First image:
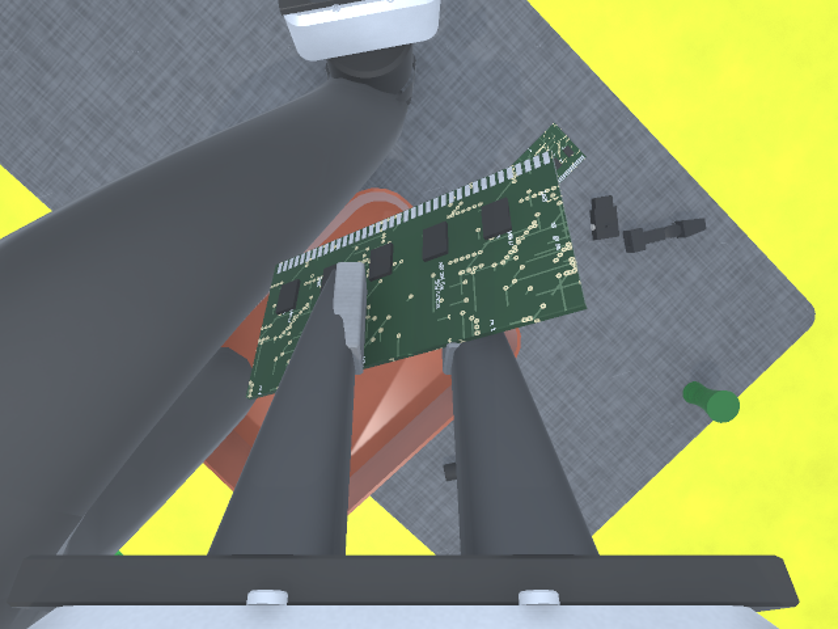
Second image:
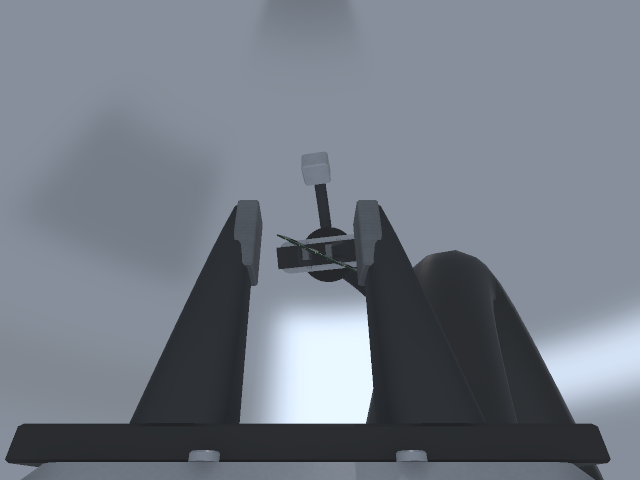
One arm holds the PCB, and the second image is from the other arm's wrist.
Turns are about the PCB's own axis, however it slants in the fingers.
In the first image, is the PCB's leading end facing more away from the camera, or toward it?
away
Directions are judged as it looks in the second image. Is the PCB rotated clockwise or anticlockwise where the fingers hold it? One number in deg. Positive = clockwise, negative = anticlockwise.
31
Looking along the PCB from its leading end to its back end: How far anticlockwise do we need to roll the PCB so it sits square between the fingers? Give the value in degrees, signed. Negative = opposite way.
31
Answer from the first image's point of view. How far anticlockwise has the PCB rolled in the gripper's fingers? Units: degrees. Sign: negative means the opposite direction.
31
